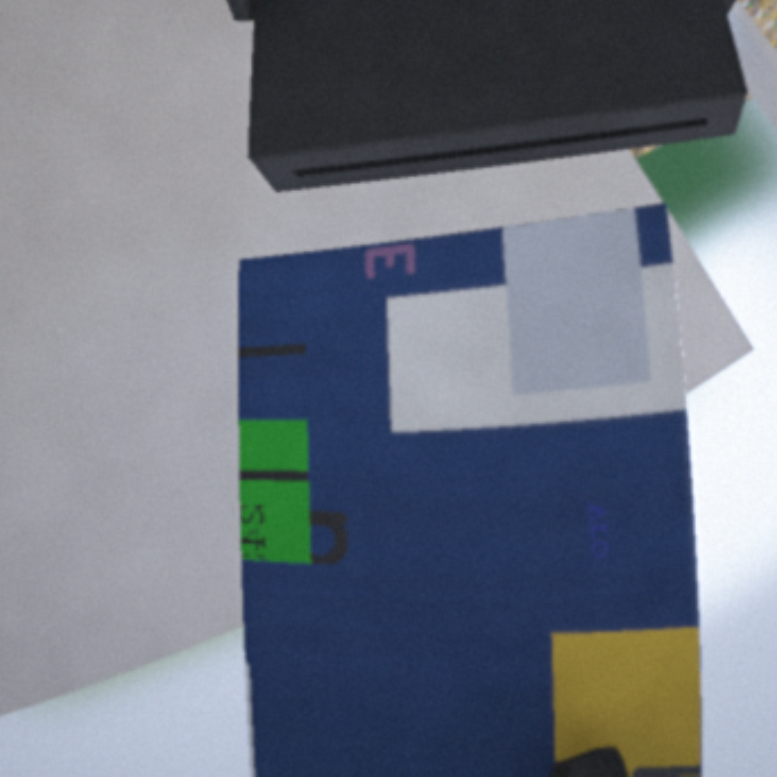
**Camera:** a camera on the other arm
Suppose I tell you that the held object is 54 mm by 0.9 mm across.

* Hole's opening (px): (499, 148)
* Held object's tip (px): (436, 236)
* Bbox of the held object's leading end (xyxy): [247, 203, 654, 259]
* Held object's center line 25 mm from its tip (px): (446, 449)
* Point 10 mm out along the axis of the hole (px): (506, 220)
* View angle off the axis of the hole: 64.3°
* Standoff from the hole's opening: 13.6 mm
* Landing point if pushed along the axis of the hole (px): (430, 133)
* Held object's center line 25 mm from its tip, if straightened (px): (449, 447)
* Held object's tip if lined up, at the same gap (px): (509, 247)
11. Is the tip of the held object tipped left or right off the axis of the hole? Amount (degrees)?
1.1° right
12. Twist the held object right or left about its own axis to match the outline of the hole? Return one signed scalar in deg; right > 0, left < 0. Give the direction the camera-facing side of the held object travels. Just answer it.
11.6
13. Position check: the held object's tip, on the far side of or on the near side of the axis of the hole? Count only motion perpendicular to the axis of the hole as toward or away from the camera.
Near side
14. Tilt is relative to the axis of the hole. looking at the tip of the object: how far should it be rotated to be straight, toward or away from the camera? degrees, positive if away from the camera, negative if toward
+7.4°
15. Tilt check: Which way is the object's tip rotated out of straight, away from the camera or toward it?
The tip is rotated 7.4° toward the camera.
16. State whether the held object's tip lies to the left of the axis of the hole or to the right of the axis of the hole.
Left
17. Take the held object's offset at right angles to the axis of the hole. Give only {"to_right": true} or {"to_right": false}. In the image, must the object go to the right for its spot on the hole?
{"to_right": true}
